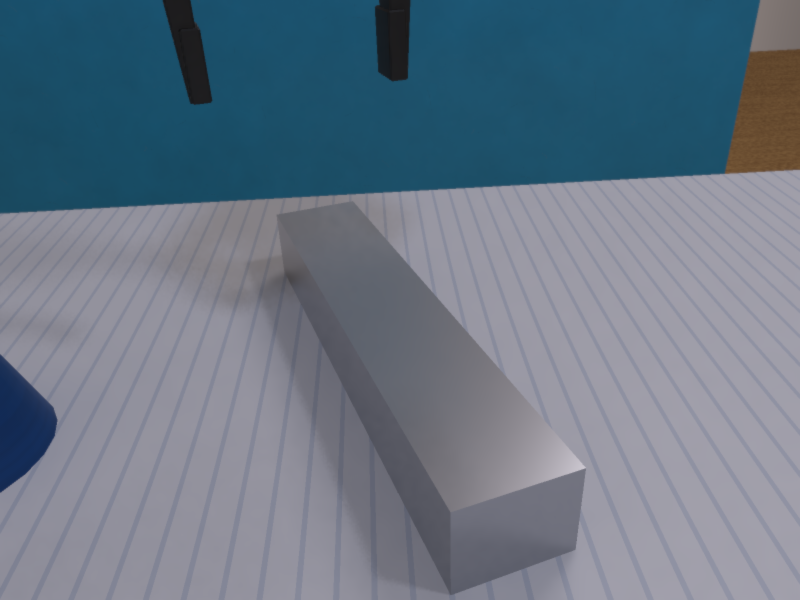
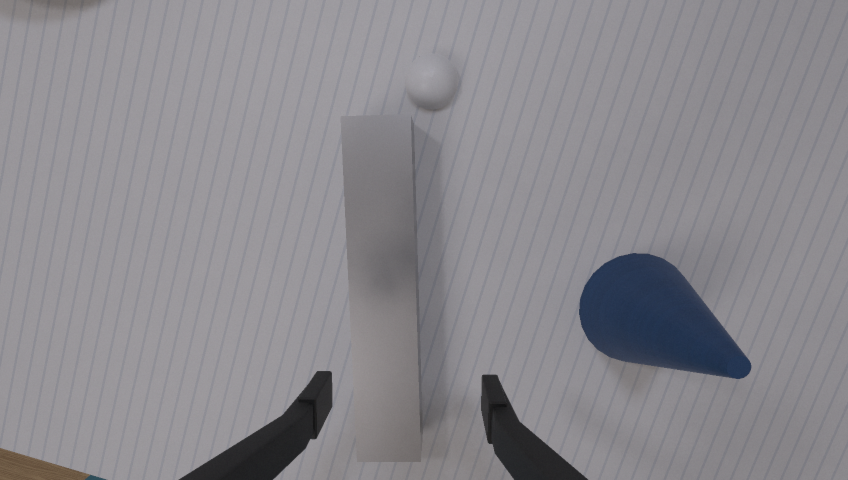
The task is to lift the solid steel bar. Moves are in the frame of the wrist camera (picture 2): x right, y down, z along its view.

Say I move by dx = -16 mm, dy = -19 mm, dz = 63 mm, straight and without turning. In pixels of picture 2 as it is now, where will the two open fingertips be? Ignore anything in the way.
(329, 306) and (433, 308)

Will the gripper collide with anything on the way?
No.
